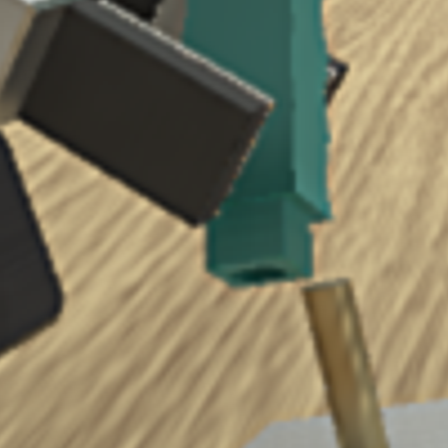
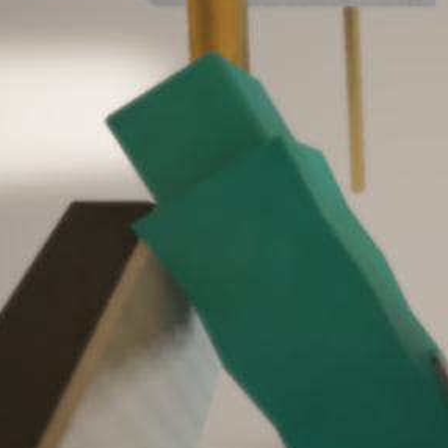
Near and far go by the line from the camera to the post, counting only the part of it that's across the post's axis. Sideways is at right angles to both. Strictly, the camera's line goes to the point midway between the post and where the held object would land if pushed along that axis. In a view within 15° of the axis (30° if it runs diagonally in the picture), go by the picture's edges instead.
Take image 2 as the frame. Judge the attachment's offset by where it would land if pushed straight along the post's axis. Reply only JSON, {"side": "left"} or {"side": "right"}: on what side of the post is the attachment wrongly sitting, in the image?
{"side": "left"}
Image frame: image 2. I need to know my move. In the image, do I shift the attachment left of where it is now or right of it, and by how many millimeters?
Right of it, 3.0 mm
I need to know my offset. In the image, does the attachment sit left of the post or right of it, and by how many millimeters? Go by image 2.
Left of it, 3.0 mm
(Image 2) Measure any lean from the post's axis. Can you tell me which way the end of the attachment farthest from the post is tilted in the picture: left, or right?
Right
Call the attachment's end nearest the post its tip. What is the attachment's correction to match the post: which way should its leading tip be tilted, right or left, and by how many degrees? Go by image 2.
Right, 28.6 degrees
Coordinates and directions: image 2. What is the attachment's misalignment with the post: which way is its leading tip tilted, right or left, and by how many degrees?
Left, 28.6 degrees
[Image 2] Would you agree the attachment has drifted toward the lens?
Yes
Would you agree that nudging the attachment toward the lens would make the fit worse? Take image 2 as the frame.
Yes
